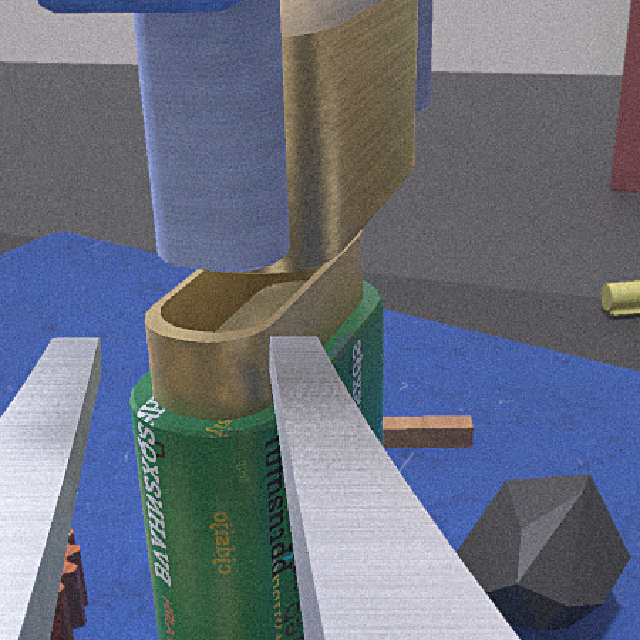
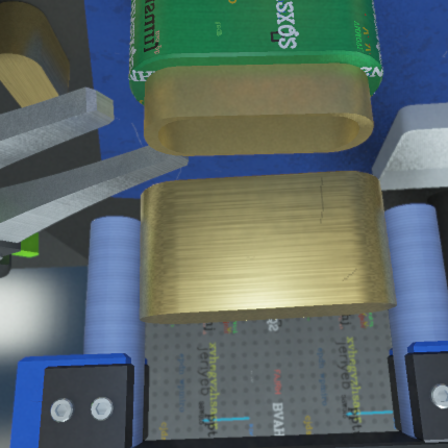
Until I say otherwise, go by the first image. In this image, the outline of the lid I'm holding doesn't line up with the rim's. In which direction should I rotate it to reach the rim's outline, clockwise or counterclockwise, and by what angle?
Clockwise, 3°.
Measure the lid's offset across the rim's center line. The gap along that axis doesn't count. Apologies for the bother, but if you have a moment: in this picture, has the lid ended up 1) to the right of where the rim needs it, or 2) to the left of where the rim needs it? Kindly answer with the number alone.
1
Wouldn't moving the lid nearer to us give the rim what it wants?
No
